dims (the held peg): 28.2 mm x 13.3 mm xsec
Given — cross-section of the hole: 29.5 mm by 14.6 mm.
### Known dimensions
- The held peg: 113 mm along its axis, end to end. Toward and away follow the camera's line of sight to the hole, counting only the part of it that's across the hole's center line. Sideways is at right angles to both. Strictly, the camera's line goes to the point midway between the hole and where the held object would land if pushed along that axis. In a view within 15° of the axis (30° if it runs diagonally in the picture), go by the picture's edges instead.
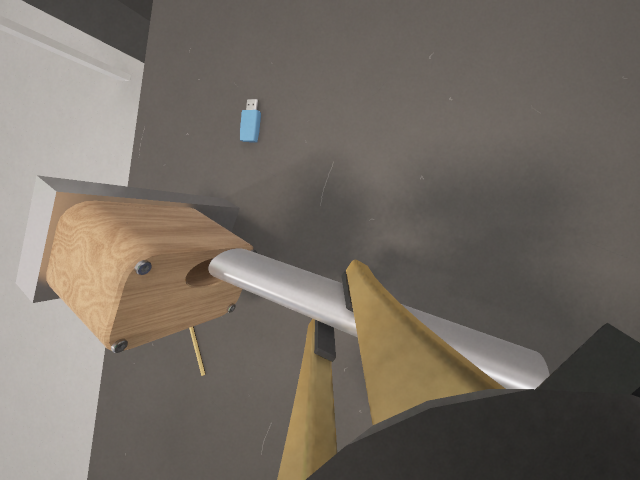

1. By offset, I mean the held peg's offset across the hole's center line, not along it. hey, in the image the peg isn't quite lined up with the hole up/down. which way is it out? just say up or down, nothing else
up
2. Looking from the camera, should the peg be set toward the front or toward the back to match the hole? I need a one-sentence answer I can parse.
It should be set toward the back.
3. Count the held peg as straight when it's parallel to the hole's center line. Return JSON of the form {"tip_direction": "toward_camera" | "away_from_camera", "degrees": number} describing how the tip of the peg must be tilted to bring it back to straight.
{"tip_direction": "toward_camera", "degrees": 6}
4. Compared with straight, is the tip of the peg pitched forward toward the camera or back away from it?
The tip is pitched back away from the camera.
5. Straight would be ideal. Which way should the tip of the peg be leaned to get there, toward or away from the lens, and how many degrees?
Toward the lens, 6°
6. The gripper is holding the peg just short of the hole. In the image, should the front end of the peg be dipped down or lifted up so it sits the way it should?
up
